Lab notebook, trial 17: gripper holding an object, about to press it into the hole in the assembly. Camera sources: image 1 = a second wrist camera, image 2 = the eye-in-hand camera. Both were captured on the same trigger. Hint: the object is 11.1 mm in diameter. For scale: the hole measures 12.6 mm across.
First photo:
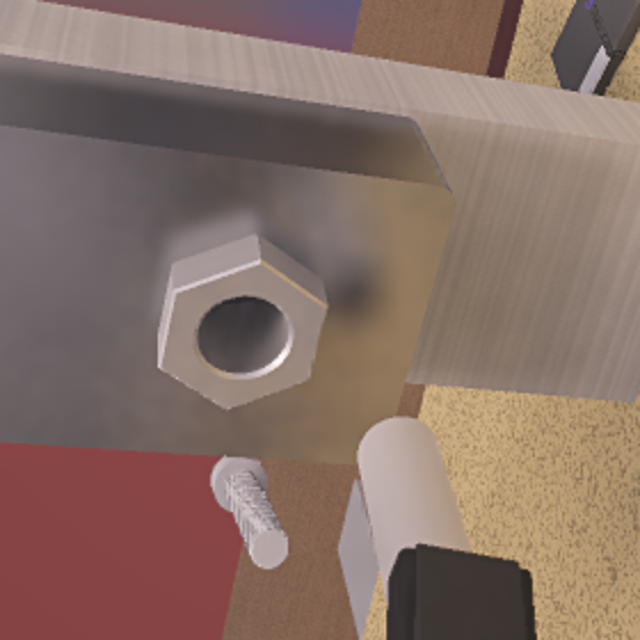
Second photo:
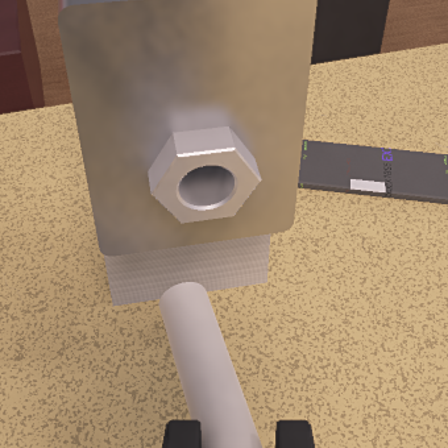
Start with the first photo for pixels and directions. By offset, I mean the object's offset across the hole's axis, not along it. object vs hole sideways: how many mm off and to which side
17.5 mm, right
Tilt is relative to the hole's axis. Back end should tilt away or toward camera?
away
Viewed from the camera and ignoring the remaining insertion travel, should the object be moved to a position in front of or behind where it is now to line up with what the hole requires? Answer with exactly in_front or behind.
in_front
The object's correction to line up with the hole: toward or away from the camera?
Toward
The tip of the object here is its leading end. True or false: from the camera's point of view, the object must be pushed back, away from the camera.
False
